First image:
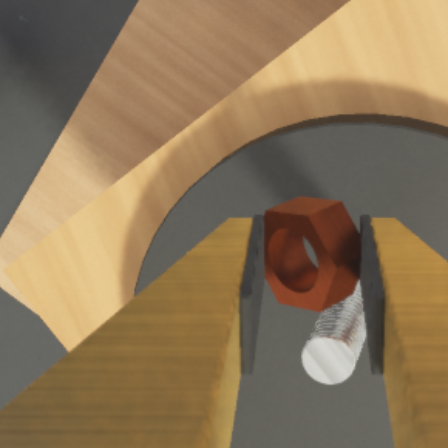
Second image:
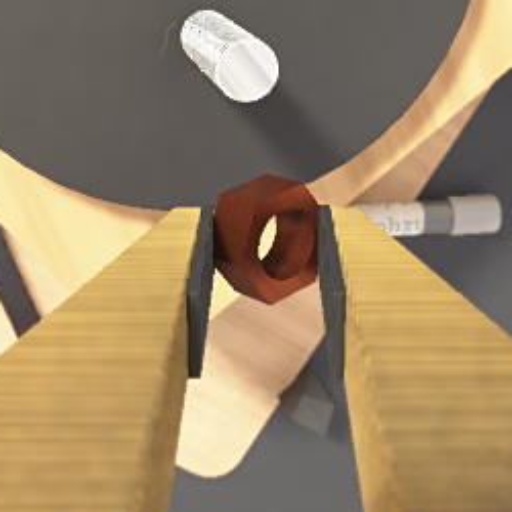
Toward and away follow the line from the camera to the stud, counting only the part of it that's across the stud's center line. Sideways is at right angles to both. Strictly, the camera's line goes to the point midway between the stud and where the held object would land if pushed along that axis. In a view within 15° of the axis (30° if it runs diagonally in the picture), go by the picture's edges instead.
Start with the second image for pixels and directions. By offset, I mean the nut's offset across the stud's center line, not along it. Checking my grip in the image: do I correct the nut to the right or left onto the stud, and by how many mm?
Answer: Right, 0.8 mm

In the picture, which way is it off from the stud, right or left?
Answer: left

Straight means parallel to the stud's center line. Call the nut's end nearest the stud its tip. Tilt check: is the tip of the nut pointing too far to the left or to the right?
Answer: left

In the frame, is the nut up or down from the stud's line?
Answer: It's down from the line in the frame.
